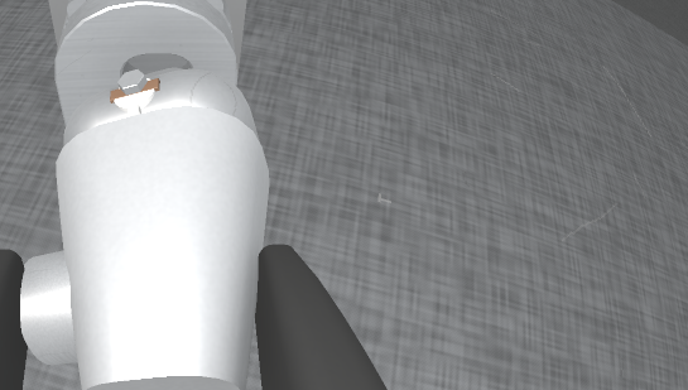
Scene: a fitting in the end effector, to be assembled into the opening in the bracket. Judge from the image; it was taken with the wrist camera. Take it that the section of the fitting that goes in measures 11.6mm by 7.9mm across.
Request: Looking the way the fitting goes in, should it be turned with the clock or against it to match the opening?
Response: With it
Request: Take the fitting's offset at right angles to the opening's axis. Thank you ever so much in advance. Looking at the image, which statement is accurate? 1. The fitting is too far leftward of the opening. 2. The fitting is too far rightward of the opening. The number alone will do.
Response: 2
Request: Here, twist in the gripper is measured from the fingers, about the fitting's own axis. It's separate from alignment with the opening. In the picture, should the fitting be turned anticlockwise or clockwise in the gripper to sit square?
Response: clockwise
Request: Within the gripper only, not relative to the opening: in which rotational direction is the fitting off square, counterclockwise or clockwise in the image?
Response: Counterclockwise
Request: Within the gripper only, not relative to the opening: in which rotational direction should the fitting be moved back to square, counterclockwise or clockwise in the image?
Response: Clockwise
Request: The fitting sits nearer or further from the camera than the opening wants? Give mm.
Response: Nearer, 1 mm.
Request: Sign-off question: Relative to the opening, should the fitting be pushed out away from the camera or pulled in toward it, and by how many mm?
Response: Out away from the camera, 1 mm
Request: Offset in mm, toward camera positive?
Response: 1 mm
